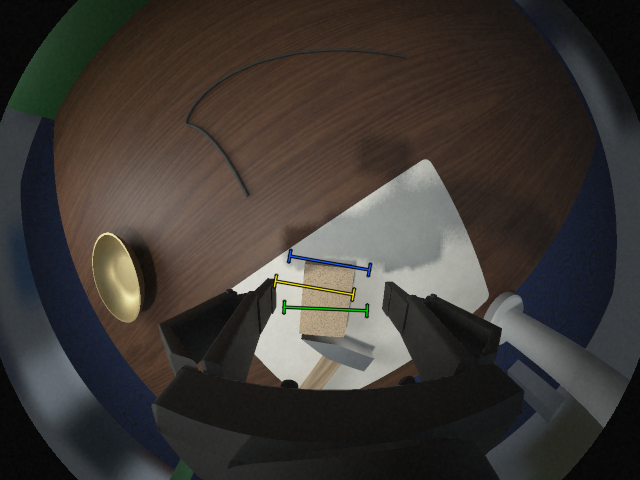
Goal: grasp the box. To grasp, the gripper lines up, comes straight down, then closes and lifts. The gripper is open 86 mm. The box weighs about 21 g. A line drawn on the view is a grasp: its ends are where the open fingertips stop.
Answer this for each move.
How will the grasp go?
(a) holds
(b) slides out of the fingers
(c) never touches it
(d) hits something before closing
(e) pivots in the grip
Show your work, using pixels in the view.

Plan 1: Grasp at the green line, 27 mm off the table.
Open fingertips: (284, 307) and (367, 310)
Way in: clear.
Between the pads: nothing. They close 7 mm short of it.
Answer: c
